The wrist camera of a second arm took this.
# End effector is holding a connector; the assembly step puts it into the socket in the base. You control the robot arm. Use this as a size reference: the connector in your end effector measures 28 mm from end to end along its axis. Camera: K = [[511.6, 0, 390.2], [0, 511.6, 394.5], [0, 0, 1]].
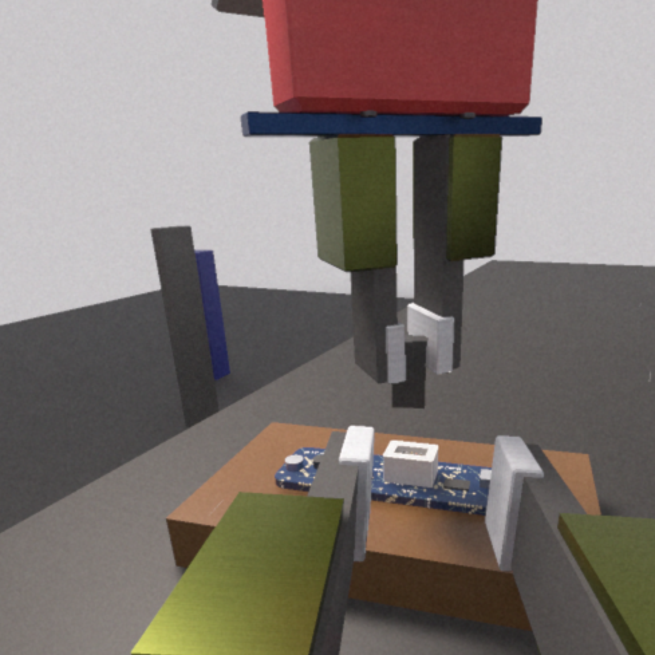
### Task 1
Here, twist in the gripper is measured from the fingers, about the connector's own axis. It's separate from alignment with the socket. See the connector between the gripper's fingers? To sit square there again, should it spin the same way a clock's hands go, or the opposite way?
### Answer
It should spin the opposite way to a clock's hands, by 31°.
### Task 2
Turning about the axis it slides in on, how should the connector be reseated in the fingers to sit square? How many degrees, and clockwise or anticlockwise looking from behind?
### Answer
31 degrees anticlockwise
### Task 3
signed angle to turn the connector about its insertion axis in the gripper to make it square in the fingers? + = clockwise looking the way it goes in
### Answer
-31°
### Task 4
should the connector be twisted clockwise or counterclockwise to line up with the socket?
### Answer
clockwise
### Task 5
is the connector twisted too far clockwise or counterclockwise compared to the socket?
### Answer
counterclockwise
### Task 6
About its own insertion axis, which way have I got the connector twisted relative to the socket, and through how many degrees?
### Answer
Counterclockwise, through 8 degrees.
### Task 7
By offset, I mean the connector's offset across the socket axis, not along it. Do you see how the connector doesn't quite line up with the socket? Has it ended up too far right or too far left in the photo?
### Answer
It's ended up too far left.
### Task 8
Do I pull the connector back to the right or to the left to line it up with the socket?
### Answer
right
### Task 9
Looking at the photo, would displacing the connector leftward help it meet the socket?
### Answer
No
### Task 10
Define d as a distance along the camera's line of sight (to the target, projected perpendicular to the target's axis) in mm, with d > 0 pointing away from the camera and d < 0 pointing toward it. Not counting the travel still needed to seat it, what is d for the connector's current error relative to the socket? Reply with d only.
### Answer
-2
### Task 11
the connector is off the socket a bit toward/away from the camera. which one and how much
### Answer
toward, 2 mm
